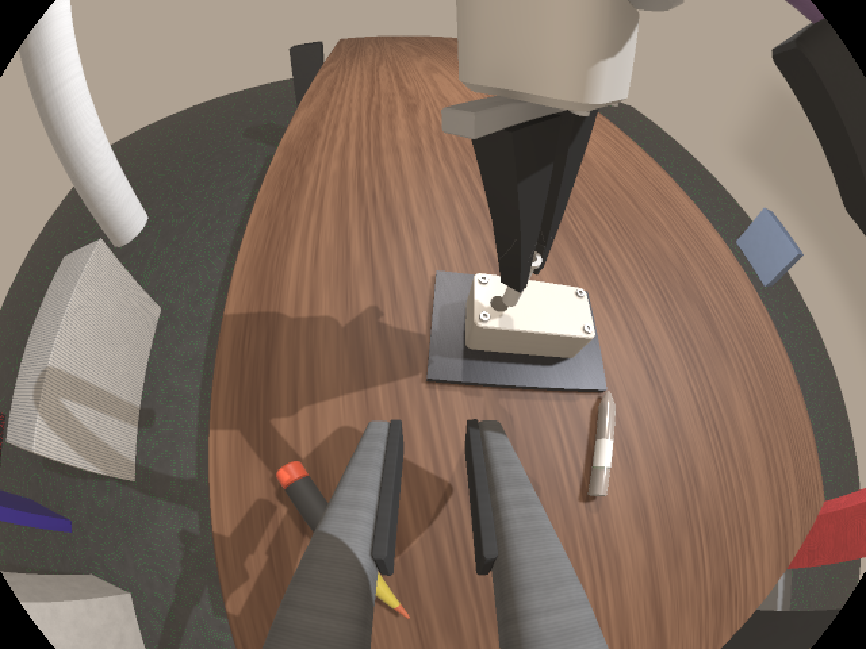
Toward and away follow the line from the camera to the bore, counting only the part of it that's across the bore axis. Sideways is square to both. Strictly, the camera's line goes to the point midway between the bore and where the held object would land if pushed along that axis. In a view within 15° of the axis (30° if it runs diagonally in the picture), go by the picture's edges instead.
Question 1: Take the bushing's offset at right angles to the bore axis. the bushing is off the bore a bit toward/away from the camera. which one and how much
toward, 1 mm

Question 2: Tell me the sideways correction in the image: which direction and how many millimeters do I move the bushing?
Left, 4 mm

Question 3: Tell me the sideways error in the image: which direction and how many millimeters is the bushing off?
Right, 4 mm
